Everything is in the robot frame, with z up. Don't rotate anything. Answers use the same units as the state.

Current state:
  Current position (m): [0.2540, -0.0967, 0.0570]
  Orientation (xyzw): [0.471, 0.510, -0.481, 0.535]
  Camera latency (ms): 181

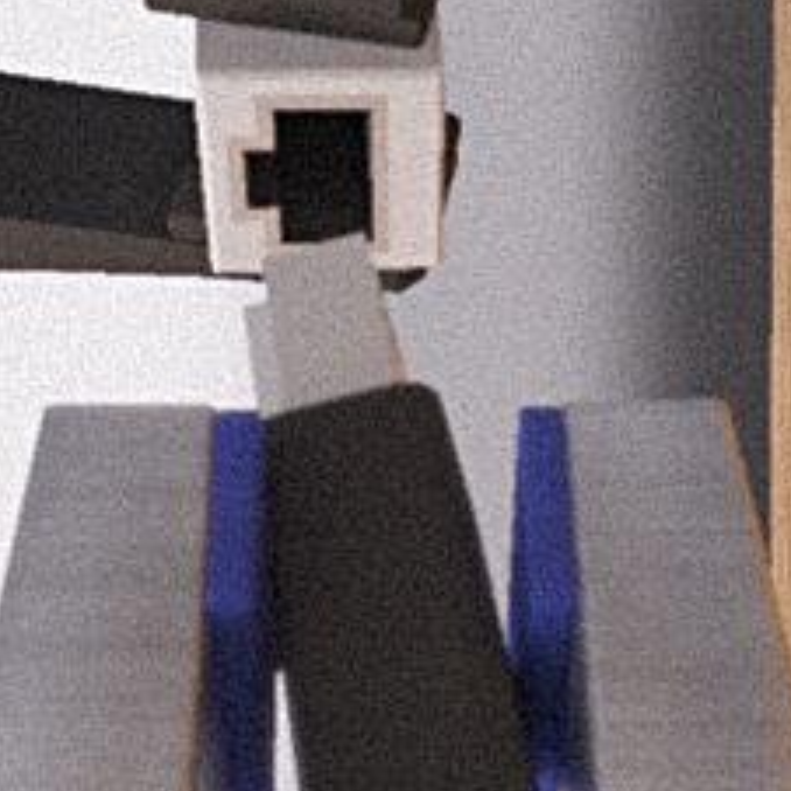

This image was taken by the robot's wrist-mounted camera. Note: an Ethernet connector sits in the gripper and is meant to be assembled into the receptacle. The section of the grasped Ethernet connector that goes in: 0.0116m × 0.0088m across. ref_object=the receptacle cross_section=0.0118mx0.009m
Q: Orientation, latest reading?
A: [0.471, 0.510, -0.481, 0.535]

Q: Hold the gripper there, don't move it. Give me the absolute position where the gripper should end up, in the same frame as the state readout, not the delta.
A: [0.2540, -0.0967, 0.0570]
